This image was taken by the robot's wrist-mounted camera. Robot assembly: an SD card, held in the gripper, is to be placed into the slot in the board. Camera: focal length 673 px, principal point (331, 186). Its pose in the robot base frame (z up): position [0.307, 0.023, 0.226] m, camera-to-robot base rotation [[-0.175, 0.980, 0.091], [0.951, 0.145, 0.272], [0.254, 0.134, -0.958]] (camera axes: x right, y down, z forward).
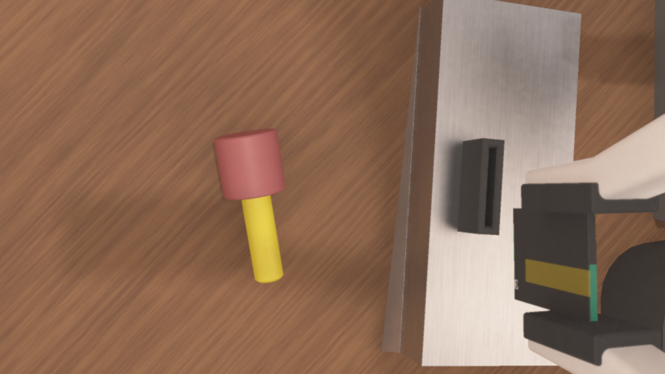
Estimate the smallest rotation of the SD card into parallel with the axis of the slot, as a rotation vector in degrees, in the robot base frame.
[-1, 0, 0]
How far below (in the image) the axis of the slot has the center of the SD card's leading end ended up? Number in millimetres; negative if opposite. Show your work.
Leading end at (516, 253), slot at (491, 186)
Gap along the axis ≈ 27.5 mm
Pushed straight in, it lands at (468, 245)
Its miss has a component of 60.2 px down in the image
Scale that way ≈ 3.29 px/mm
Offset = 60.2 / 3.29 = 18.3 mm
Answer: 18.3
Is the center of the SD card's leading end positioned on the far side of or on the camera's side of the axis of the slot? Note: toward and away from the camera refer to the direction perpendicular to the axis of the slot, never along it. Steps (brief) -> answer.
Leading end at (516, 253), slot at (491, 186)
Gap along the axis ≈ 27.5 mm
Pushed straight in, it lands at (468, 245)
Its miss has a component of 18.8 px towards the camera
Scale that way ≈ 2.98 px/mm
Offset = 18.8 / 2.98 = 6.3 mm
Answer: camera's side
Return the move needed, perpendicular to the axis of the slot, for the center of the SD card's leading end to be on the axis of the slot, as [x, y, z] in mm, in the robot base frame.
[-18.5, 5.1, -2.6]
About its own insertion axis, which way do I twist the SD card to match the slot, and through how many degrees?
Clockwise, through 5 degrees.
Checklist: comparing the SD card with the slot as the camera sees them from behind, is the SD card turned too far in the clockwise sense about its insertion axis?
No
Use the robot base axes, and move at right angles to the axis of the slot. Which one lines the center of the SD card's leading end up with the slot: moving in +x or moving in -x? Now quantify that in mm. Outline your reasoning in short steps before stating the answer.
Move down in the image ≈ -18.3 mm, along [0.99, 0.07, 0.14]
Move away from the camera ≈ 6.3 mm, along [-0.07, 1.00, 0.00]
x: -18.3 × 0.99 + 6.3 × -0.07 = -18.6 mm
Answer: -x, 18.6 mm
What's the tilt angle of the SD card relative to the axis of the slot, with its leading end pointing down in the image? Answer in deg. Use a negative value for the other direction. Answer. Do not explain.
0
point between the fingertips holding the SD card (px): (550, 259)
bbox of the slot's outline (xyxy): [485, 146, 497, 227]
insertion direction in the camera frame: [-0.27, 0.01, 0.96]
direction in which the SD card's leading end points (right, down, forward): [-0.25, 0.01, 0.97]
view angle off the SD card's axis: 30°
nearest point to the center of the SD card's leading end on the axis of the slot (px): (542, 186)
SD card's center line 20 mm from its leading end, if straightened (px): (562, 261)
